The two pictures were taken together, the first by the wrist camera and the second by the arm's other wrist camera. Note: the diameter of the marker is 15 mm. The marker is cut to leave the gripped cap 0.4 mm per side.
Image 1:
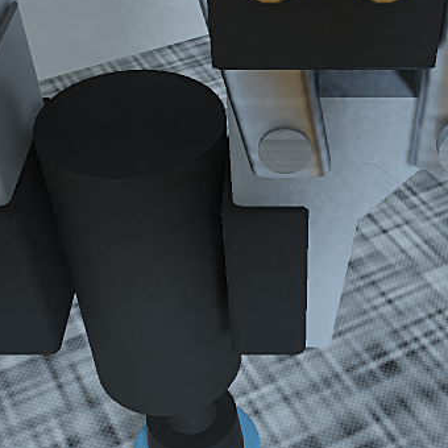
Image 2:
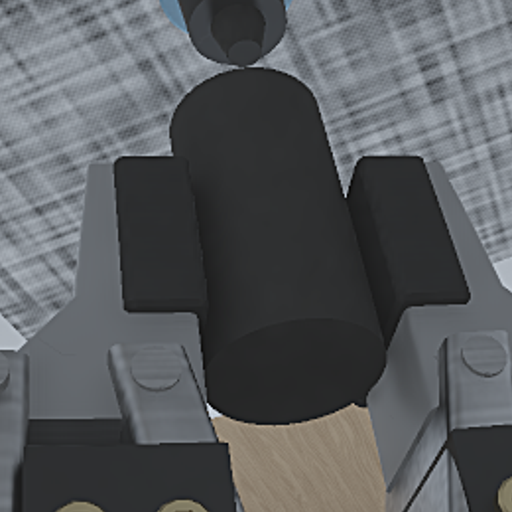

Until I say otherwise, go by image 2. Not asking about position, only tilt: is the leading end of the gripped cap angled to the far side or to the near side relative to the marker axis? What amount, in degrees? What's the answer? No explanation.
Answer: Far side, 0.7°
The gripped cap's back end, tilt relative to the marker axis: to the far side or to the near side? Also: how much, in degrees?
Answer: Near side, 0.7°
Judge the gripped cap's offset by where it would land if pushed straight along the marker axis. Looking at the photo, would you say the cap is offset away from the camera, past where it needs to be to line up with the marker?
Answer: Yes
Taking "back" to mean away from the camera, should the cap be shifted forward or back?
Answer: forward
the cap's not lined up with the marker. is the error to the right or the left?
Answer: to the left
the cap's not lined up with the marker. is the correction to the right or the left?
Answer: to the right
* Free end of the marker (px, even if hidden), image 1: (188, 389)
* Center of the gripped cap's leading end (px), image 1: (170, 358)
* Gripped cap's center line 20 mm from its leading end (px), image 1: (151, 247)
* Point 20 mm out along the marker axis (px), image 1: (173, 293)
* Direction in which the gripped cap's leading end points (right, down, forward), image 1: [0.00, 0.69, 0.72]
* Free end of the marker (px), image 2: (244, 53)
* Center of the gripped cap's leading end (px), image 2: (244, 125)
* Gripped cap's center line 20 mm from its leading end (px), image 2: (270, 246)
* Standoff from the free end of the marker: 10.6 mm
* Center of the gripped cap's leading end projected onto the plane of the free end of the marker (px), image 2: (233, 70)
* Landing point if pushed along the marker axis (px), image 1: (177, 405)
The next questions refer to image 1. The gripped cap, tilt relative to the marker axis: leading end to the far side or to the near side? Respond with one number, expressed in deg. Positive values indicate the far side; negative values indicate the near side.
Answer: -0.7
